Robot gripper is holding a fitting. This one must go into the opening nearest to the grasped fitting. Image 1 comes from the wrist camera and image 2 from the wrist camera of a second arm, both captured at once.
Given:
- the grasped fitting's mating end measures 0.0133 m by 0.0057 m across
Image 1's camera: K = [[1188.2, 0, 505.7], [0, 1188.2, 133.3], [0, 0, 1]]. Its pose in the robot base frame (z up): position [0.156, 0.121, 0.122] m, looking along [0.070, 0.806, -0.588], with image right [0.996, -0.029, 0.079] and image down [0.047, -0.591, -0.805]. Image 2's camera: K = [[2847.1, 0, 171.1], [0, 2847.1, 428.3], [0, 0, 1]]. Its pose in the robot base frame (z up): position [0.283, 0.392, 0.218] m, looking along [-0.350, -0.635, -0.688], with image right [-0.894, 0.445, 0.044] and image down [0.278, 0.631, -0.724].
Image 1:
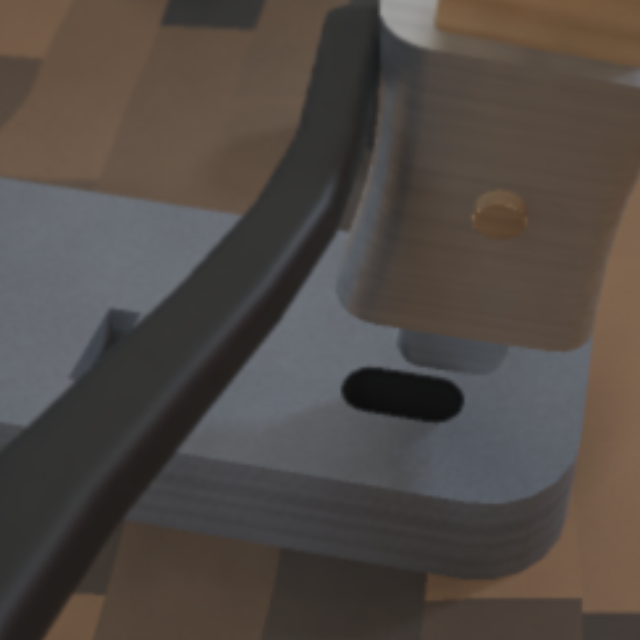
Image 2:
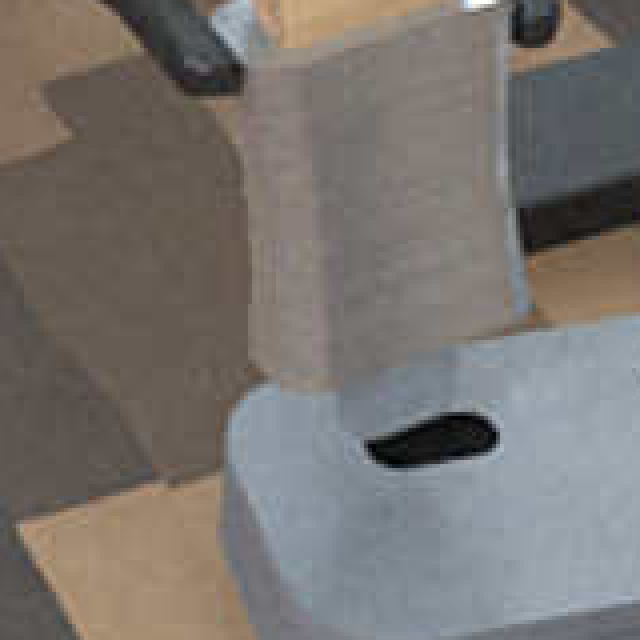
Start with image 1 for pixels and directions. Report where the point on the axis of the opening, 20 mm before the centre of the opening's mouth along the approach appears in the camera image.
(407, 268)

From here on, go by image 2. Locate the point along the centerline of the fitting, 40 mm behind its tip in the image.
(370, 84)

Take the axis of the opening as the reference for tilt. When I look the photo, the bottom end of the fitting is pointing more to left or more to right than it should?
right

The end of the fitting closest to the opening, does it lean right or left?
It leans right.

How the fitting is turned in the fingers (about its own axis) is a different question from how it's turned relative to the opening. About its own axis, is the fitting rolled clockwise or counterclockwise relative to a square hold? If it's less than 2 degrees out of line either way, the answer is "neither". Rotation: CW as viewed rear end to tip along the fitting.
neither

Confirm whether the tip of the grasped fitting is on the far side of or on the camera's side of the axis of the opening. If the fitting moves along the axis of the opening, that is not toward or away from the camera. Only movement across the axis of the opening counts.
camera's side

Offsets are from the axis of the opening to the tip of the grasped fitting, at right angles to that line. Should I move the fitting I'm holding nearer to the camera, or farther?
I should move it farther.

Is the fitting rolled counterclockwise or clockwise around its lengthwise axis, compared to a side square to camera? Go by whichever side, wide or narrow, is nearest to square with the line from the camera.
counterclockwise

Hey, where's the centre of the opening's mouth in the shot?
(432, 440)

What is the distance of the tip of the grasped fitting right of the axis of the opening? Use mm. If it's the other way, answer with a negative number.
-3.8

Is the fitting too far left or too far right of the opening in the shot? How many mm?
Left, 3.8 mm

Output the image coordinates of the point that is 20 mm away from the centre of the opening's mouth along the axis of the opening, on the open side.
(453, 294)

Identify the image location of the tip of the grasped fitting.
(398, 413)

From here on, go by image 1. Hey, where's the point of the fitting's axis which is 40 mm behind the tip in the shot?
(521, 97)

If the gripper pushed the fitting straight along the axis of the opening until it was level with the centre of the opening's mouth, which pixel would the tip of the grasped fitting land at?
(447, 391)

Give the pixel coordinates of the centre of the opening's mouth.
(402, 394)

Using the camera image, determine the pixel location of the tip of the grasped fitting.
(449, 353)

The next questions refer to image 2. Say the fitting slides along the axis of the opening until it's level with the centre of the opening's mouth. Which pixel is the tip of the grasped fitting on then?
(392, 458)

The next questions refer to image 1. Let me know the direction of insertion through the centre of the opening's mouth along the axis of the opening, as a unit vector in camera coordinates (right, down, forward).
[-0.08, 0.81, 0.59]

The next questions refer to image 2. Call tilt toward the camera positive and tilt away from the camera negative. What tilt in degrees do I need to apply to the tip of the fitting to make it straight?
-2°

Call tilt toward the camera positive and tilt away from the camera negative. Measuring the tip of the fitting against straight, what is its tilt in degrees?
+2°

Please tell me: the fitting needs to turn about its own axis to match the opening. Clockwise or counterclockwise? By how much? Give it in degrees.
clockwise, 7 degrees

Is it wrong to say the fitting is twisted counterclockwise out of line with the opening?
No

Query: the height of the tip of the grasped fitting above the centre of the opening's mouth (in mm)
6.4 mm
